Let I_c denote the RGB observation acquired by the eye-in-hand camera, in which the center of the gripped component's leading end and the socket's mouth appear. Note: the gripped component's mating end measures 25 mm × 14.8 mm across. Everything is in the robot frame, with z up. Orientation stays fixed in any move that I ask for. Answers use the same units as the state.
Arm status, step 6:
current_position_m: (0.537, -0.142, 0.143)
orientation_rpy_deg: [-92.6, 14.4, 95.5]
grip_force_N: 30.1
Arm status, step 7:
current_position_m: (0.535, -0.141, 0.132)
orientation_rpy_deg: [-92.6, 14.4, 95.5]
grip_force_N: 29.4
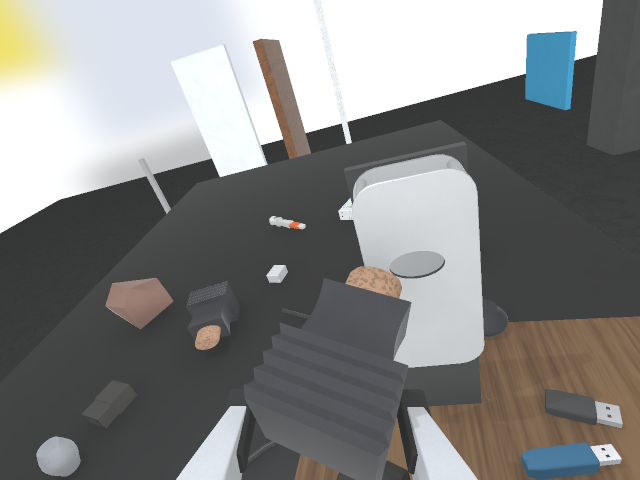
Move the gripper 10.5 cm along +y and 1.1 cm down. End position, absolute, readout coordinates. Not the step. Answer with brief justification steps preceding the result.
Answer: Now at (0.535, -0.141, 0.132)
Move by (0.000, 0.105, -0.011)
x: 0.535 + 0.000 = 0.535
y: -0.141 + 0.105 = -0.036
z: 0.132 - 0.011 = 0.121
Answer: (0.535, -0.036, 0.121)

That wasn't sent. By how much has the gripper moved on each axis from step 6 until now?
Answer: (-0.002, 0.001, -0.011)

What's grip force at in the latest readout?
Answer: 29.4 N
